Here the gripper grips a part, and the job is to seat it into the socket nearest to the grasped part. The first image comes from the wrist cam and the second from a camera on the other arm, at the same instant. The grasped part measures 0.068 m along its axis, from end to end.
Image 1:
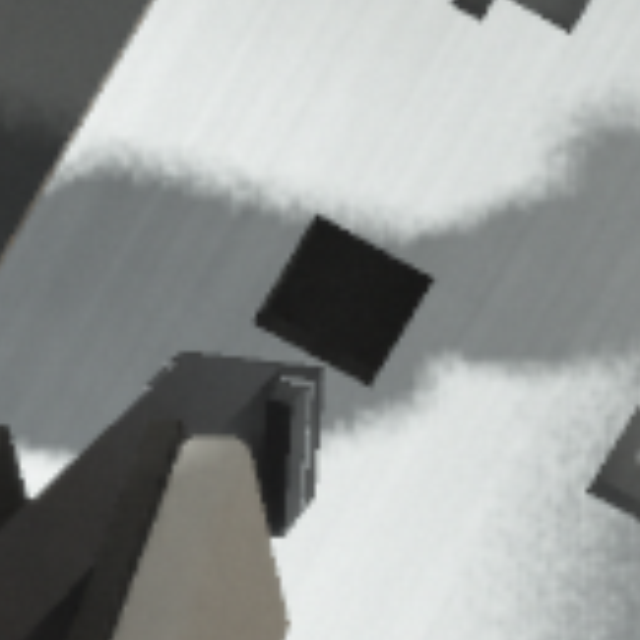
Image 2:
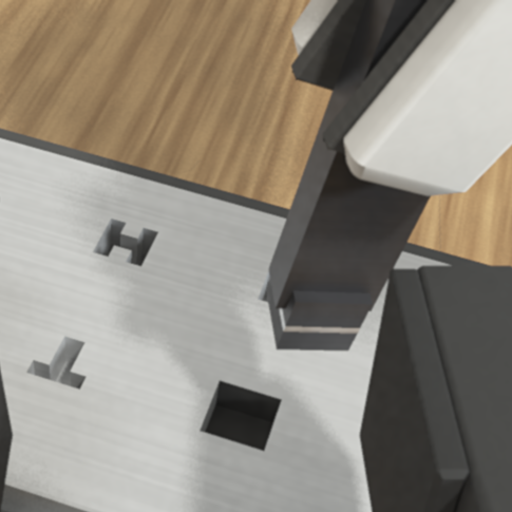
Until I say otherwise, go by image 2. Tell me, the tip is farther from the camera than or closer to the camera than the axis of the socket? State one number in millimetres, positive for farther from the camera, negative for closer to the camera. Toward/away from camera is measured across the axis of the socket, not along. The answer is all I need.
-0.3
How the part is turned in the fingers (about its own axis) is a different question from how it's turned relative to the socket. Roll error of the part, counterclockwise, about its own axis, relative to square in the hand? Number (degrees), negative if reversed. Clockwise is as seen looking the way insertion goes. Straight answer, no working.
-9
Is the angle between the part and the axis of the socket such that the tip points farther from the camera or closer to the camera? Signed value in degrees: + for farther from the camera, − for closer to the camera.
+1
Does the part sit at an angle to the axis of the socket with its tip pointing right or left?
left
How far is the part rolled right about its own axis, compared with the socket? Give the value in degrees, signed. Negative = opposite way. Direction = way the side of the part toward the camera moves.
+24
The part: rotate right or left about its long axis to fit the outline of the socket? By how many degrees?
24° left
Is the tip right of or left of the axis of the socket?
right
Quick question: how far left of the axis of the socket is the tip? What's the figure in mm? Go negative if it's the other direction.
-5.0
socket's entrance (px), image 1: x=343, y=300
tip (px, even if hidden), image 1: x=250, y=422
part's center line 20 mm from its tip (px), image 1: x=160, y=520
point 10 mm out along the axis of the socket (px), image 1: x=318, y=323
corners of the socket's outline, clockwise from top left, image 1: x=316, y=212, x=435, y=278, x=370, y=387, x=251, y=322
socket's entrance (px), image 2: x=241, y=414
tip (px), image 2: x=305, y=321
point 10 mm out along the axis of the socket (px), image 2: x=250, y=367
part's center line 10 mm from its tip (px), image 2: x=331, y=263
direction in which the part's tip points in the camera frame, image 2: [-0.16, 0.56, 0.81]
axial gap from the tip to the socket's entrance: 20.7 mm
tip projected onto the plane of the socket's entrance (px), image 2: x=279, y=425
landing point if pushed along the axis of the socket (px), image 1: x=308, y=365
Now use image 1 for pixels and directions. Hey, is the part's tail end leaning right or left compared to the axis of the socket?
left
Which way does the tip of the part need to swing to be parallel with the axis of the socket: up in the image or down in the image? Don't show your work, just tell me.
down
